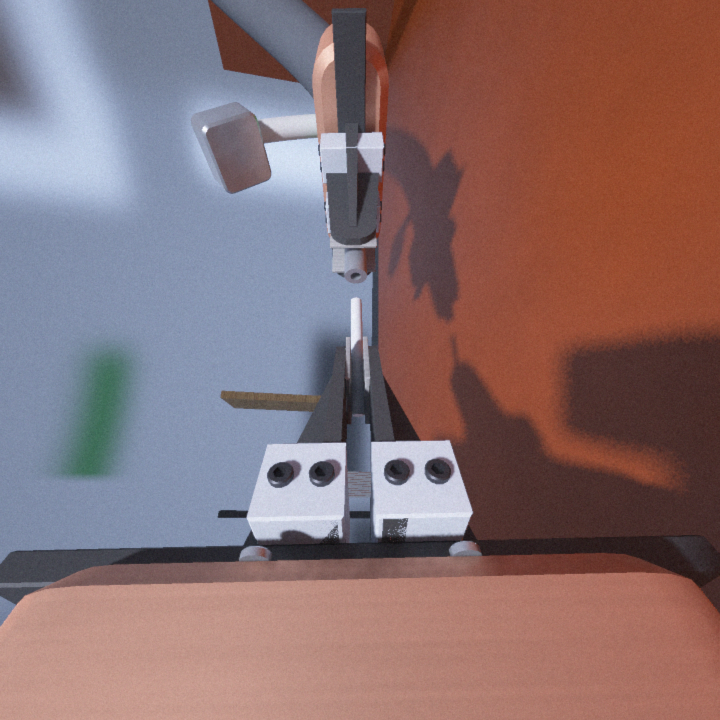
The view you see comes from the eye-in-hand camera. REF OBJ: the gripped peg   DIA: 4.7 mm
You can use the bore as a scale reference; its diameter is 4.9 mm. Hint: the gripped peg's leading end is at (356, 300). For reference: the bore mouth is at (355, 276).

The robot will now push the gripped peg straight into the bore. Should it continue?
Yes. It's lined up and straight, so slide it straight in.
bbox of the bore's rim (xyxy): [350, 272, 361, 279]
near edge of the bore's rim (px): (355, 272)
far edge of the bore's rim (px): (355, 279)
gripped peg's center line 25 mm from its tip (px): (357, 352)
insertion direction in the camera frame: [-0.02, -0.91, 0.42]
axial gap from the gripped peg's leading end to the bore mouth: 13.0 mm
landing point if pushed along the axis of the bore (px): (355, 276)
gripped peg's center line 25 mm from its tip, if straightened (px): (357, 352)
